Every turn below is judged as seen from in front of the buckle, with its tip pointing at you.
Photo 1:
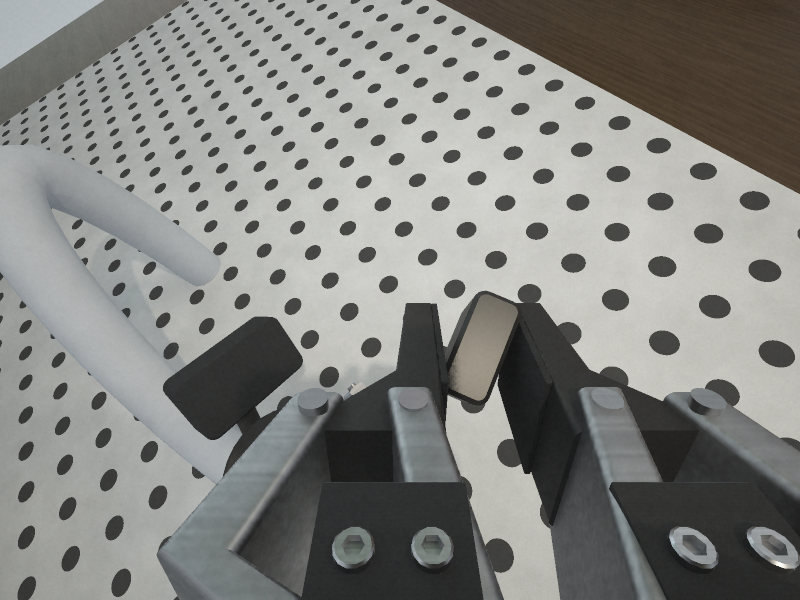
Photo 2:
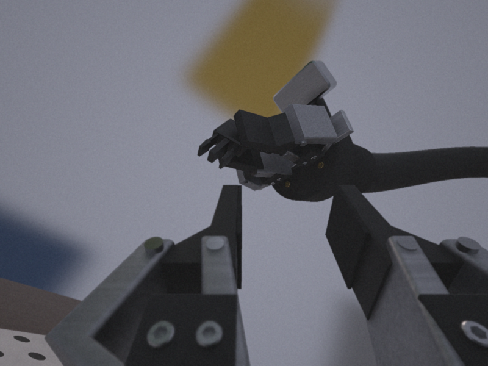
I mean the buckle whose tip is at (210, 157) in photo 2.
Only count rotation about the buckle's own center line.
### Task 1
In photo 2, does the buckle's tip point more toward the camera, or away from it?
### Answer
toward

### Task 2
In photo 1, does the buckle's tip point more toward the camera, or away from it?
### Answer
away

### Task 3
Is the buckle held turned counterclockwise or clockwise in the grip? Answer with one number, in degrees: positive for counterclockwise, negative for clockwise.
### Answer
24
